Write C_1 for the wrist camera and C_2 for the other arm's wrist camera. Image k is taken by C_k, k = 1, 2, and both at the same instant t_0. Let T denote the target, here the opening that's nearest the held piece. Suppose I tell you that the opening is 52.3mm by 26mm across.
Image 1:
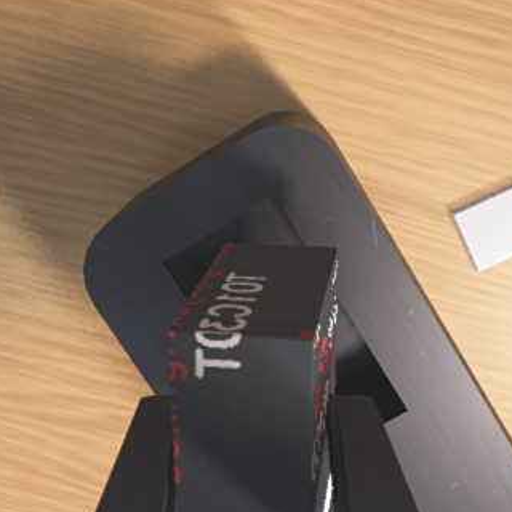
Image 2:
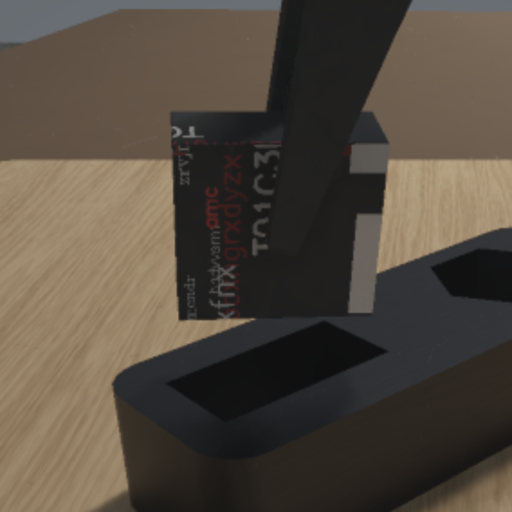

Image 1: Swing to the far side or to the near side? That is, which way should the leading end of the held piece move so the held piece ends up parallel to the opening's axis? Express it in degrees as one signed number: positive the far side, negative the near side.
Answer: 4
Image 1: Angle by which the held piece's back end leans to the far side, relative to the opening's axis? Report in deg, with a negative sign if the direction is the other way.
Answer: 4
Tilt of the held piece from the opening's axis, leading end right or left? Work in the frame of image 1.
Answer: right
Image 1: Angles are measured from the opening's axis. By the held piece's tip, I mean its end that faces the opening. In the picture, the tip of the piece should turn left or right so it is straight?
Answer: left
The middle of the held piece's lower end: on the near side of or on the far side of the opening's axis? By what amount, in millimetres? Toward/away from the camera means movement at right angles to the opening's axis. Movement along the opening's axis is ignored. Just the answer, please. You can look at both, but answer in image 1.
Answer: near side, 0.9 mm
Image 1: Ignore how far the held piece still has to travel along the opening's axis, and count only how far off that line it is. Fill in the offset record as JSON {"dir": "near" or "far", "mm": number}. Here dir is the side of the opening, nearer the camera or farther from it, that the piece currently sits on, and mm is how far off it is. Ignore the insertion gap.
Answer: {"dir": "near", "mm": 0.9}
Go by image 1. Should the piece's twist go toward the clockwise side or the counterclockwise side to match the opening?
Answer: counterclockwise
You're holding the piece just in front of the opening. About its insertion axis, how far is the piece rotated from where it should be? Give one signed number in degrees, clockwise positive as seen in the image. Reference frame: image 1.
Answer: +32°
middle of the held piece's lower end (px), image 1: (281, 365)
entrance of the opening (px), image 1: (287, 337)
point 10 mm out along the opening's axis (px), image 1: (286, 354)
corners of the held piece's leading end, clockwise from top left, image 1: (226, 242), (337, 246), (332, 480), (230, 473)
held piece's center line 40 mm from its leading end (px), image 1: (244, 479)
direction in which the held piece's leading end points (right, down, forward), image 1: [0.16, -0.33, 0.93]
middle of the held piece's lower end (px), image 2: (272, 298)
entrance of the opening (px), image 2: (279, 367)
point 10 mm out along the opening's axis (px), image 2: (277, 331)
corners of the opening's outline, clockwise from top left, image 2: (164, 383), (324, 320), (389, 351), (225, 422)
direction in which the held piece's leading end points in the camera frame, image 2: [-0.04, 0.79, 0.61]
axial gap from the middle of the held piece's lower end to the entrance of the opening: 19.3 mm
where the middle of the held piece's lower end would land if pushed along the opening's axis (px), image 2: (276, 368)
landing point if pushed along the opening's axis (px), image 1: (283, 333)
